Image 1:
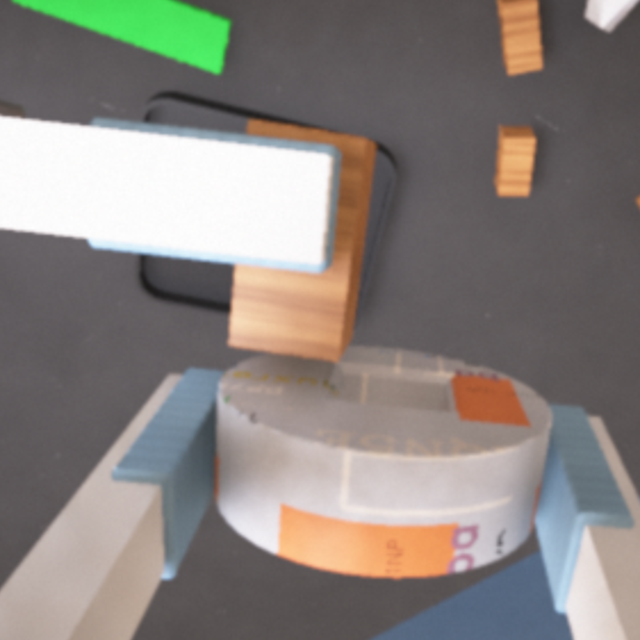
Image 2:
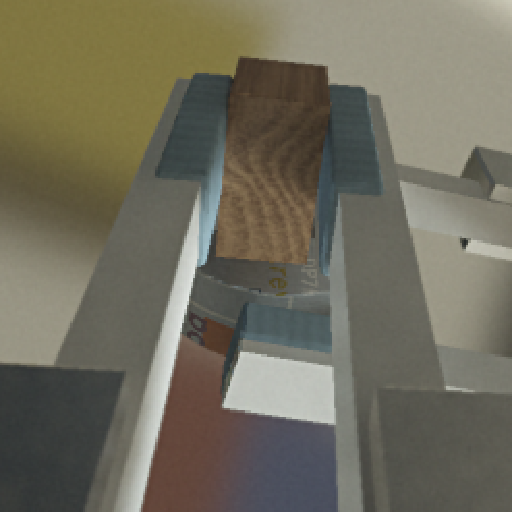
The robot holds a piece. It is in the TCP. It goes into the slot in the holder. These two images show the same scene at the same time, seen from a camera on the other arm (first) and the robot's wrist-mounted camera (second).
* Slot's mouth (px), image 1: (395, 384)
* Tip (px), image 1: (294, 342)
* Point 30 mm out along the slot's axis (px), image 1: (416, 181)
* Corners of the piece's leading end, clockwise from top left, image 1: (228, 345), (256, 325), (351, 339), (338, 362)
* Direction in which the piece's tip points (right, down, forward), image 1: [-0.15, 0.96, 0.24]
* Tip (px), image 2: (263, 233)
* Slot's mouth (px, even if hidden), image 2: (265, 202)
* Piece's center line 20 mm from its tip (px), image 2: (275, 133)
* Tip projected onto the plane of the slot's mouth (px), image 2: (260, 254)
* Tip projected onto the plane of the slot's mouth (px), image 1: (292, 373)
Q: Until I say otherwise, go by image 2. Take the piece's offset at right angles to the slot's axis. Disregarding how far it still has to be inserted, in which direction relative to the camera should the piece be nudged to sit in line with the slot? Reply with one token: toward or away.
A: away
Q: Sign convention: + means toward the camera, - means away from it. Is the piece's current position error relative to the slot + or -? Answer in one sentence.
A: The error is +.
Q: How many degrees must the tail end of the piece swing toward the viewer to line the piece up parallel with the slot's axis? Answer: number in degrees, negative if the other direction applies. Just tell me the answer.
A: 2
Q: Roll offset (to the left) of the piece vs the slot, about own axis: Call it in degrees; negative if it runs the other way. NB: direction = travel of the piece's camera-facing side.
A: 3
